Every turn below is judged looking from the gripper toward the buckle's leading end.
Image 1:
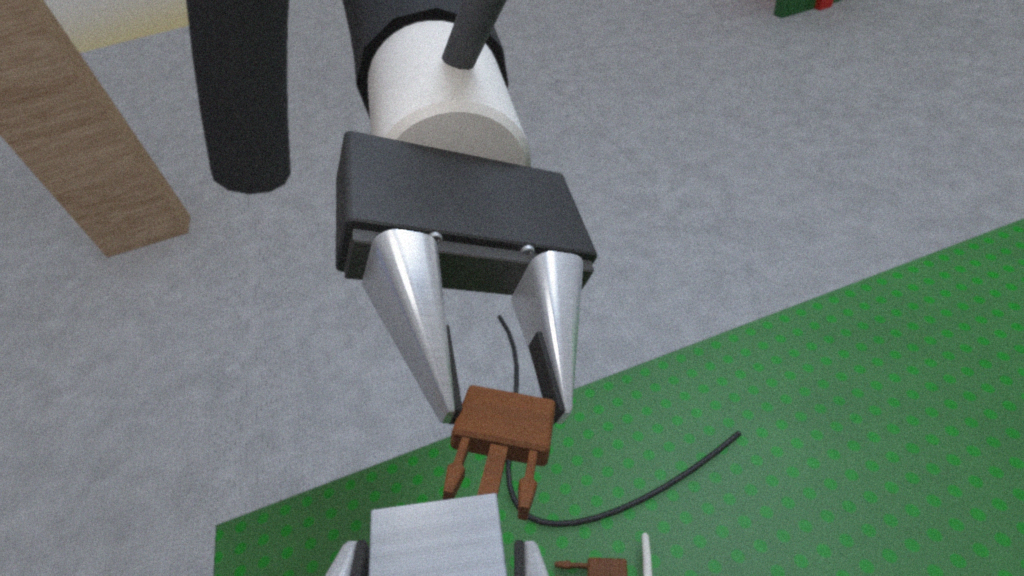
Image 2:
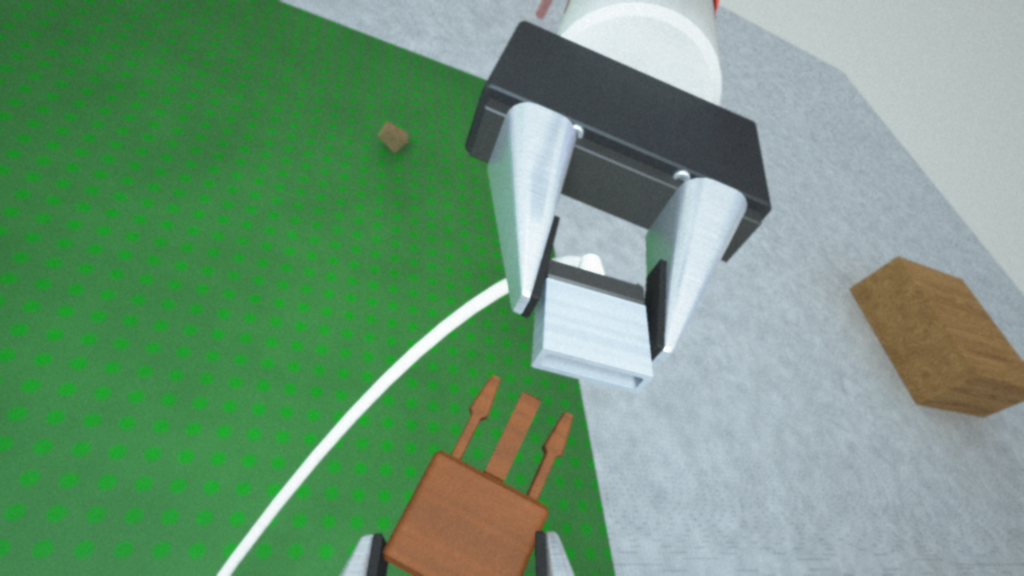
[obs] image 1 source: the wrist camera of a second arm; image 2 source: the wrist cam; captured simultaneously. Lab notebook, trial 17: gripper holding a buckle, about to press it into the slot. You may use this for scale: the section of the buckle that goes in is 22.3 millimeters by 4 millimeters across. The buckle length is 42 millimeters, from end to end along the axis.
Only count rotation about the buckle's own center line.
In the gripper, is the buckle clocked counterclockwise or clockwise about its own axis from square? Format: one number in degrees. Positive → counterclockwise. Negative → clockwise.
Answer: -9
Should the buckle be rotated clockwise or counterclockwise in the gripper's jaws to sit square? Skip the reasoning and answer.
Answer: Counterclockwise
